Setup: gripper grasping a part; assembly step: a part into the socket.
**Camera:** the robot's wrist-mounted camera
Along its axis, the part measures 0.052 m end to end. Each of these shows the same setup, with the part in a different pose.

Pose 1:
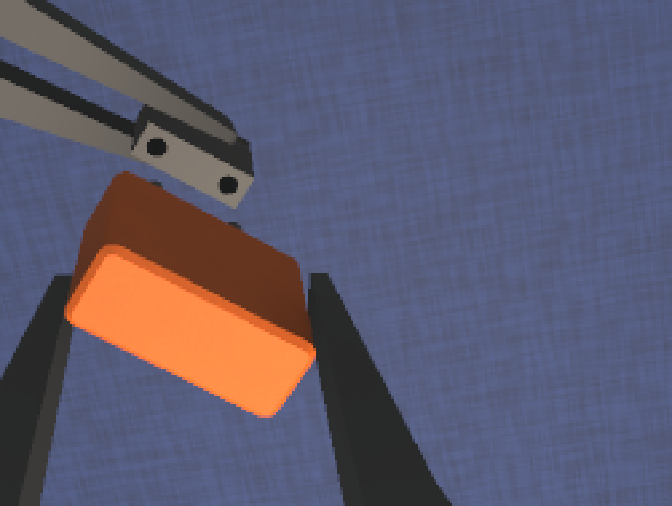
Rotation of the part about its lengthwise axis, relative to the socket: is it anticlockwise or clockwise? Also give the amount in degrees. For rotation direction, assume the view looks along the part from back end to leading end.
0.0 degrees
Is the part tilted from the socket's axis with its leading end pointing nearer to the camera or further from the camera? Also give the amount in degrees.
0.2 degrees further

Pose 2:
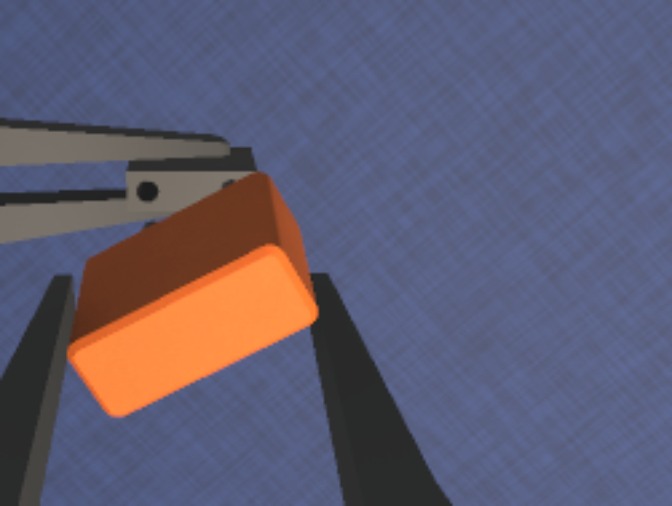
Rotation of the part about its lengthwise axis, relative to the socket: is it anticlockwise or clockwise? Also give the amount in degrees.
29.3 degrees anticlockwise
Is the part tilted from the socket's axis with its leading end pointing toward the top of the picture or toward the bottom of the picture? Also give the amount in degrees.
9.0 degrees up

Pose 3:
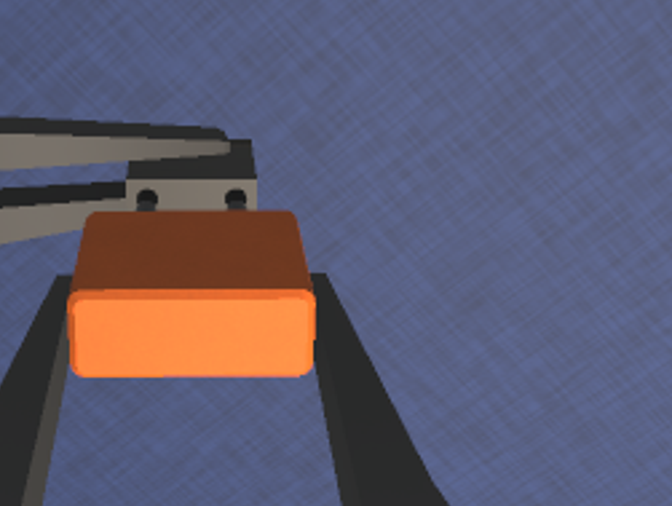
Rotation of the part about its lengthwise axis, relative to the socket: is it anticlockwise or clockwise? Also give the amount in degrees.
0.0 degrees
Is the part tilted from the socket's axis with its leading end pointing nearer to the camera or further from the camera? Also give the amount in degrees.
0.0 degrees

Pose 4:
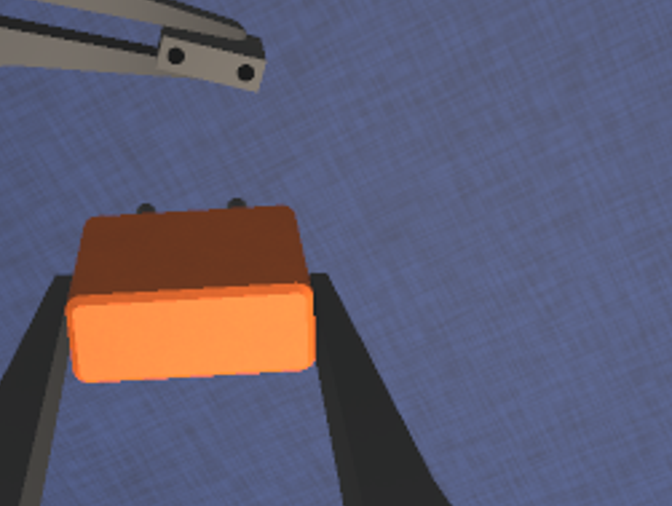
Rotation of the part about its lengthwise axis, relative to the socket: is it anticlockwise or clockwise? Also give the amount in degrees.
17.8 degrees anticlockwise
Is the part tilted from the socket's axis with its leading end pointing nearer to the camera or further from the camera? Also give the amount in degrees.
0.4 degrees nearer

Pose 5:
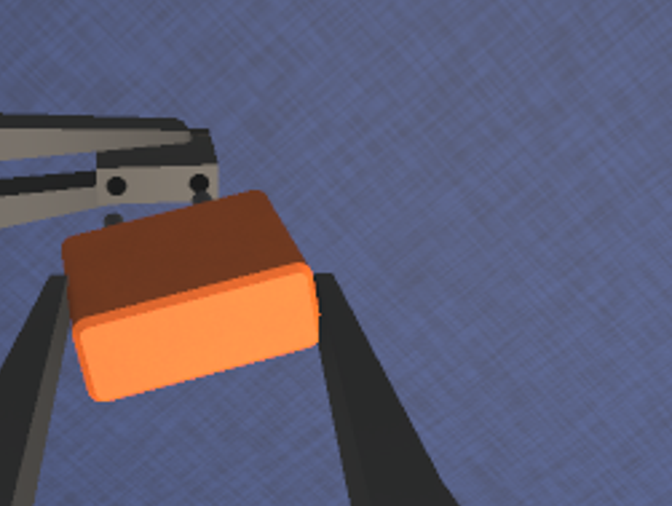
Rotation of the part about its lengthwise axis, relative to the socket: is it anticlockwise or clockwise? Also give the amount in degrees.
10.8 degrees anticlockwise

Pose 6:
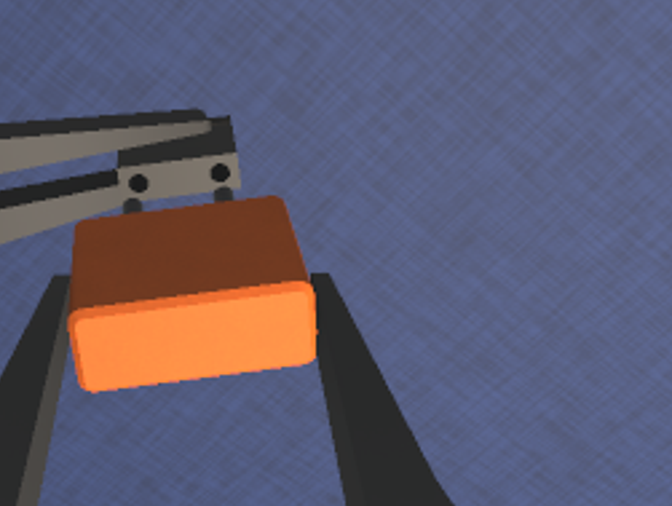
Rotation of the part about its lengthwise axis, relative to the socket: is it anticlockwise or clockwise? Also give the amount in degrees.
1.1 degrees clockwise
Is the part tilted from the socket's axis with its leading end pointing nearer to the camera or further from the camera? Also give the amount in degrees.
1.8 degrees nearer

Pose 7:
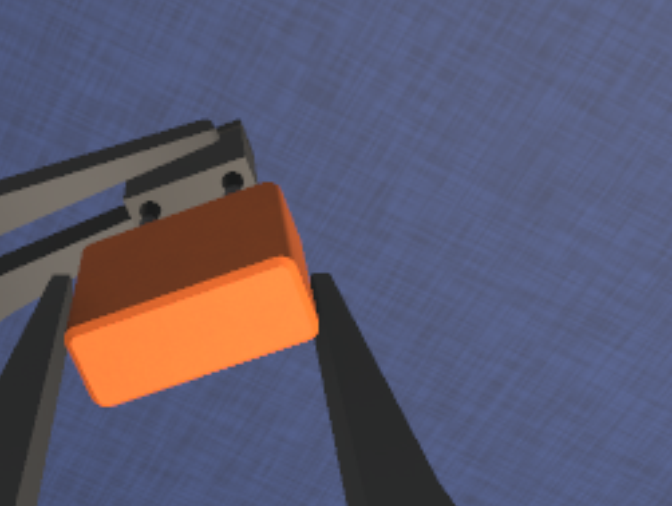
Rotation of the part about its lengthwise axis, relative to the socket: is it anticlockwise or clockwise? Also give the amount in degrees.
0.0 degrees
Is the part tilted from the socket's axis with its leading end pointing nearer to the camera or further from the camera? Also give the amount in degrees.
0.0 degrees
